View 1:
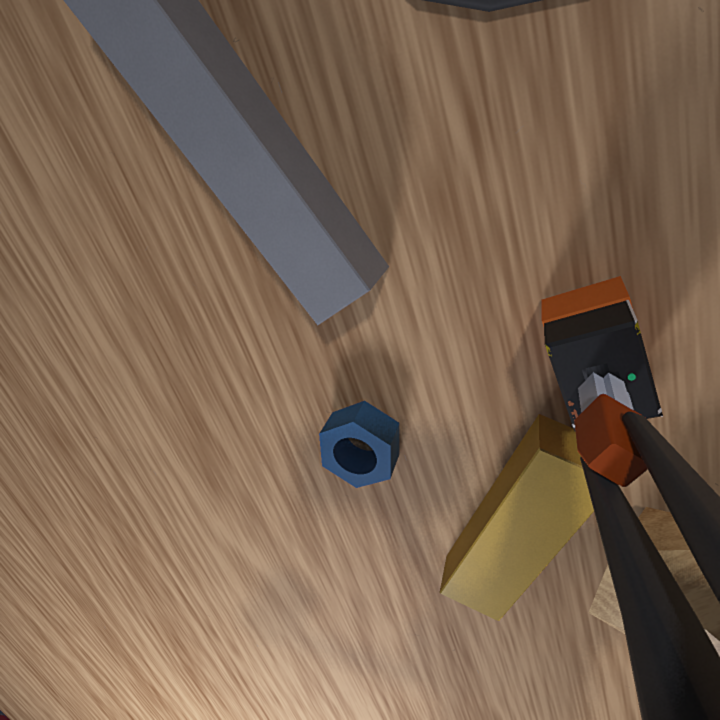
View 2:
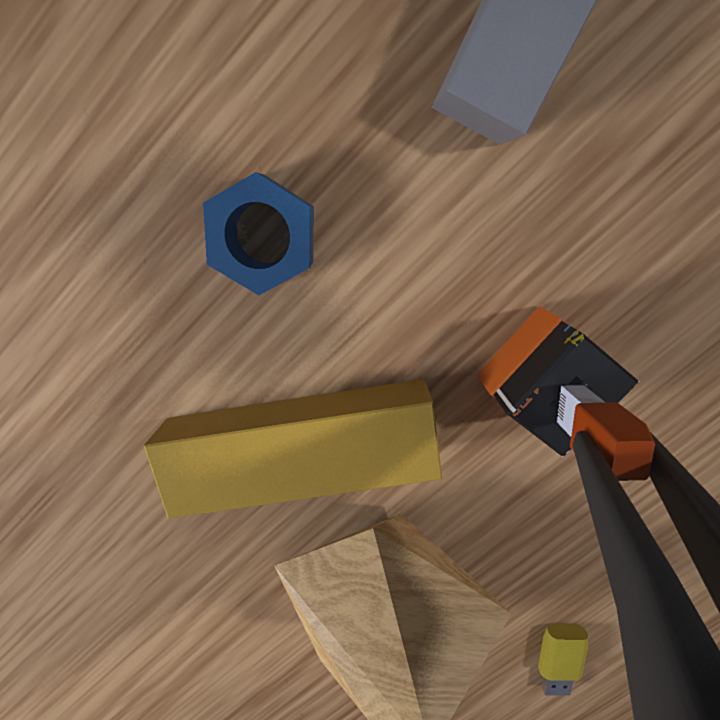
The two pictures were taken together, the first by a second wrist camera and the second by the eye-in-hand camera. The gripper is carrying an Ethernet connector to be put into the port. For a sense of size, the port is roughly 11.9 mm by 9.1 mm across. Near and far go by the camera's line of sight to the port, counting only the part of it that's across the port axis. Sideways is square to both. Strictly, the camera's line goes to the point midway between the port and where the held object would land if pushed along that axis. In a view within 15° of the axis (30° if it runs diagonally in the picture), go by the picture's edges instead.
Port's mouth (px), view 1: [599, 383]
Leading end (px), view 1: [602, 390]
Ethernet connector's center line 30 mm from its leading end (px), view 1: [616, 454]
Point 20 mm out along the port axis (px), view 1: [607, 422]
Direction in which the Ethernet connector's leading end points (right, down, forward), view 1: [0.30, -0.46, 0.83]
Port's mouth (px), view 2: [570, 397]
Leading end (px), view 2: [570, 403]
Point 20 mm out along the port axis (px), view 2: [602, 426]
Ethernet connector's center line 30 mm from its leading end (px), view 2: [623, 452]
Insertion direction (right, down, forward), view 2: [-0.01, -0.31, 0.95]
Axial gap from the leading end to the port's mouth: 1.7 mm
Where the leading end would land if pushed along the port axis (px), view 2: [567, 401]
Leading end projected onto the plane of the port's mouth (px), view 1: [602, 387]
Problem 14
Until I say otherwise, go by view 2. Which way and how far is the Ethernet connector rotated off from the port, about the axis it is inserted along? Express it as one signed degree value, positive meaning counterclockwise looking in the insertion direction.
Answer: +39°
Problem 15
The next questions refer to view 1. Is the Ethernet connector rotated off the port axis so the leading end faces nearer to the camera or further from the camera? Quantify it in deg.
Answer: 0°
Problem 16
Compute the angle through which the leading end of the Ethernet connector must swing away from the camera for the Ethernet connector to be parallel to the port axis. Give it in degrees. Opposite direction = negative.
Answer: 0
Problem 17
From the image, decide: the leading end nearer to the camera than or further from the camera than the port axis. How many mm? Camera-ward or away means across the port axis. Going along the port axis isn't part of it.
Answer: Further, 1.4 mm
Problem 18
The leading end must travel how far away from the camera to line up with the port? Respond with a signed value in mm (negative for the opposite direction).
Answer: -1.4
